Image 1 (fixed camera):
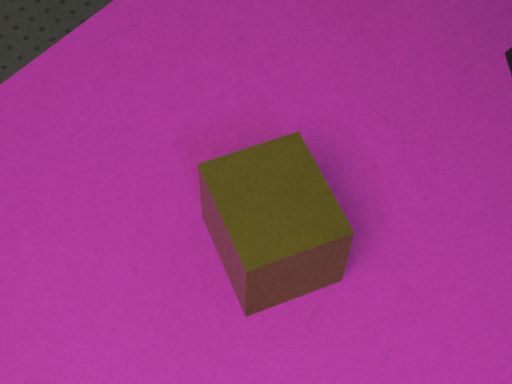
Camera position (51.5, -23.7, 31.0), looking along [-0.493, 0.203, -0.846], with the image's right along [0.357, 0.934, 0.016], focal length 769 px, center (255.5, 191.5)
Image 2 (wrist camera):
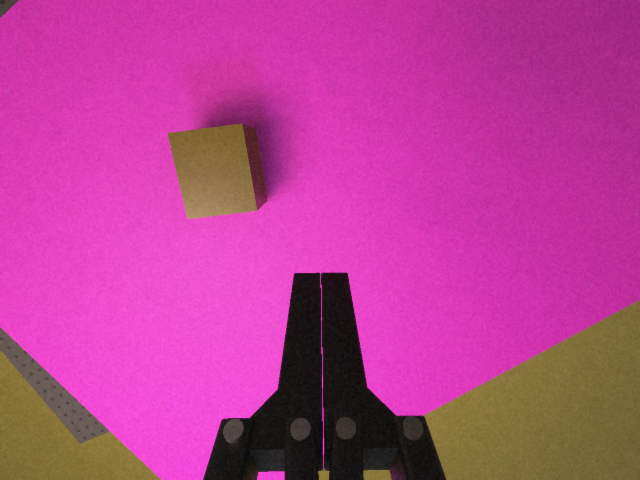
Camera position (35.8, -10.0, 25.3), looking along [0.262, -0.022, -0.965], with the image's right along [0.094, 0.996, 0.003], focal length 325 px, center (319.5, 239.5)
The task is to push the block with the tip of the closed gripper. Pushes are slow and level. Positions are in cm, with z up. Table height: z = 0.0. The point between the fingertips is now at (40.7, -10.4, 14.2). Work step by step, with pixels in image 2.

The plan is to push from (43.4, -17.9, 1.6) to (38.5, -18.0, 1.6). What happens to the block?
Center of mass: (223, 171)
Path: (226, 262) to (213, 199)
Looking along the push, its line passes 1.3 cm left of the center of mass.
Pushing on the left turns it clockwise.
Answer: It slides, and turns clockwise by about 10° (seen from above).
